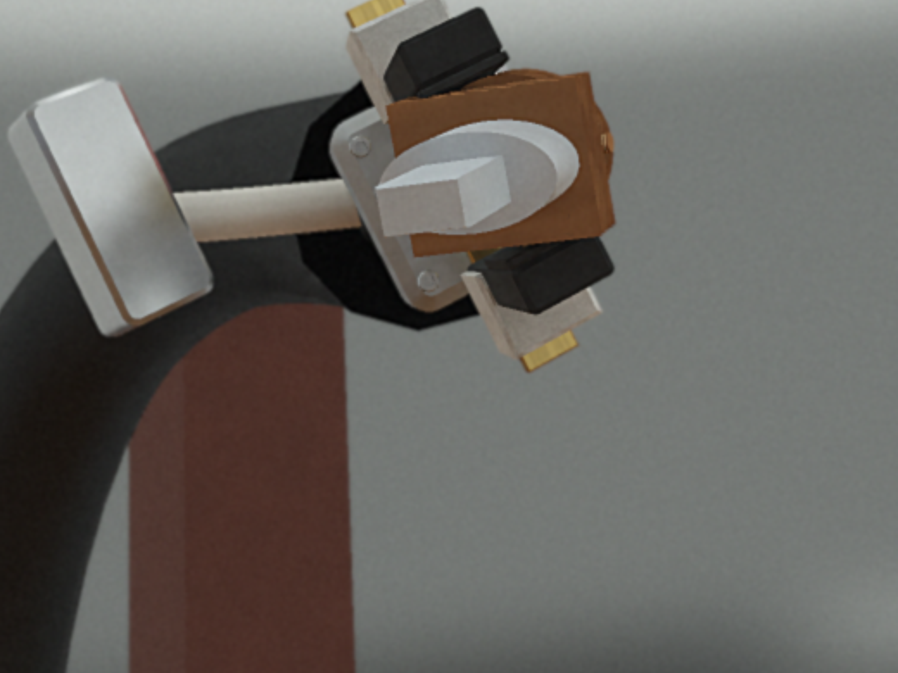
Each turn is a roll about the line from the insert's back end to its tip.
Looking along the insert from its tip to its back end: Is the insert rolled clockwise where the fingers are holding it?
yes
